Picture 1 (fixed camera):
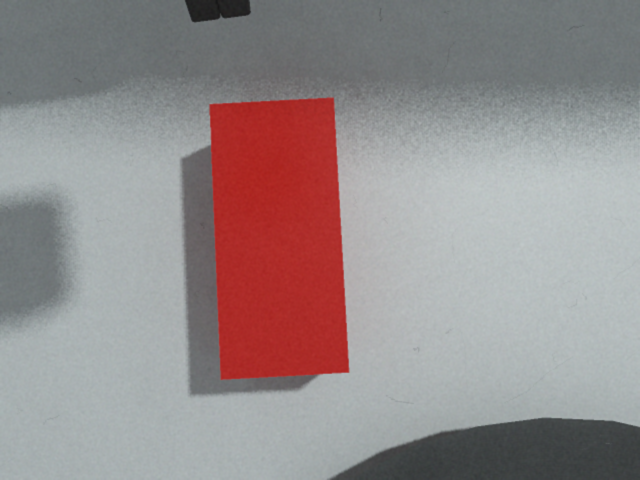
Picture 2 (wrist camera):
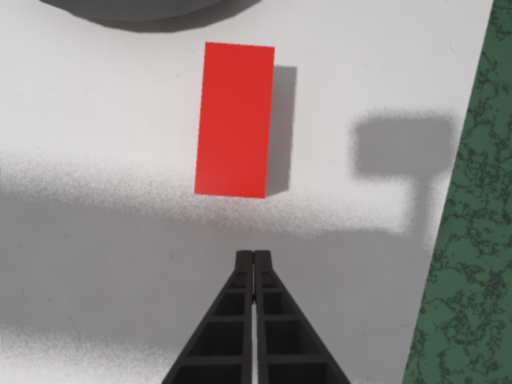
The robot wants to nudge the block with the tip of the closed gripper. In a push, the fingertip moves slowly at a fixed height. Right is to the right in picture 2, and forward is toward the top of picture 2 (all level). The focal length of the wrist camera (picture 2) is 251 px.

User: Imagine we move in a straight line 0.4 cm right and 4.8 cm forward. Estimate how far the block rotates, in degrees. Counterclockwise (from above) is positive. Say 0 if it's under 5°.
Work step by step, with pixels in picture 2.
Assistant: The push goes from [253, 258] to [260, 175].
In picture 2, it goes mostly up.
The center of mass is at [237, 129]. Projected to the push's height, it's at [235, 123].
The push's line passes right of the center of mass.
Pushing up, right of the center of mass, turns it counterclockwise.
Answer: 7
